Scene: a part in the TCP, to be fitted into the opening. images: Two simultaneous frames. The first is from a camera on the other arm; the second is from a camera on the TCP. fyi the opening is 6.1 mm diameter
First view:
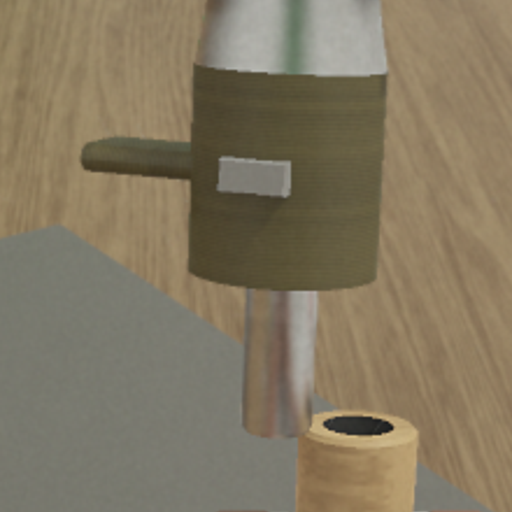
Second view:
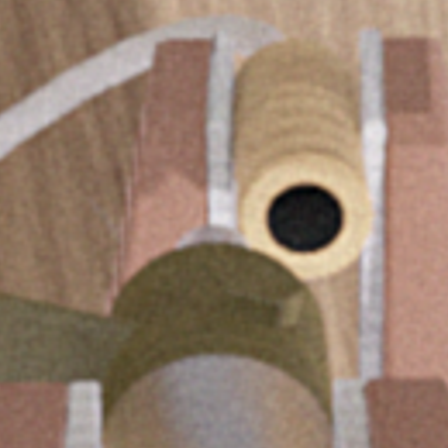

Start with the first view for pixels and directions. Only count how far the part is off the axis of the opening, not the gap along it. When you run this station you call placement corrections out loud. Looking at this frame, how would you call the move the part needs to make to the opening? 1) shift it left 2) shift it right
2
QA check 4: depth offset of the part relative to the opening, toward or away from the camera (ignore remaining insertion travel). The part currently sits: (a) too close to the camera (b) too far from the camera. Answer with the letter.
a
